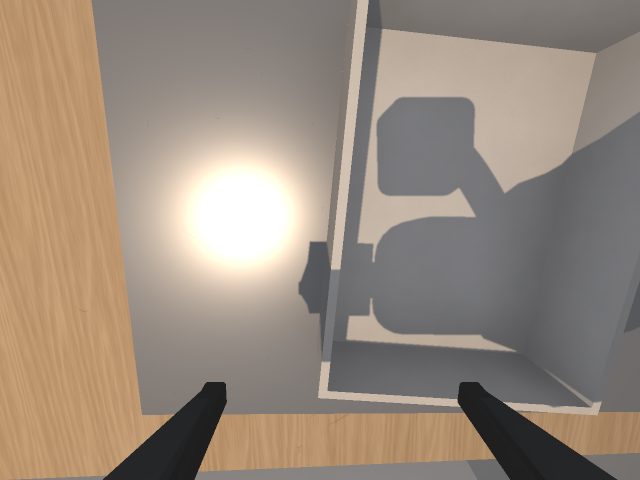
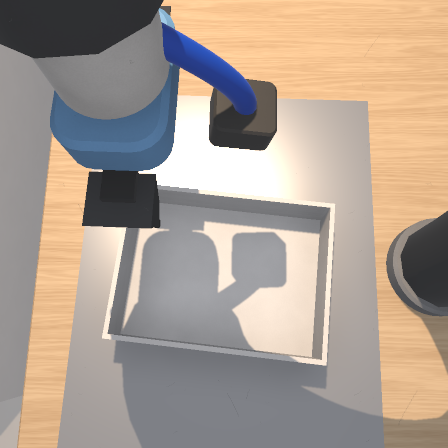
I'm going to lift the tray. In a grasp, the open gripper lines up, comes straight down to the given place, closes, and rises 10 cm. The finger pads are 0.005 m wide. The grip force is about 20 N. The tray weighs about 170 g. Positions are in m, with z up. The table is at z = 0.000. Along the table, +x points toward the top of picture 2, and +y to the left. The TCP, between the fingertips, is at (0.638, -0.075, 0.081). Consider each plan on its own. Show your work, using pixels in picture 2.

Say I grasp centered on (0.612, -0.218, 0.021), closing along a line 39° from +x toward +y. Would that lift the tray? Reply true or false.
Open fingertips: (296, 195) and (348, 255)
Their height above the table: 0.021 m
Way in: clear.
The fingers overlap it by 0.025 m from their tips.
They meet a corner or a slope.
That's too steep for friction to hold.
Answer: false

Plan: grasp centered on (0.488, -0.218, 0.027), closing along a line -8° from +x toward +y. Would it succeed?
Open fingertips: (327, 411) and (335, 322)
Their height above the table: 0.027 m
Way in: clear.
Between the pads: nothing. They close 0.006 m to the side of it.
Answer: No.
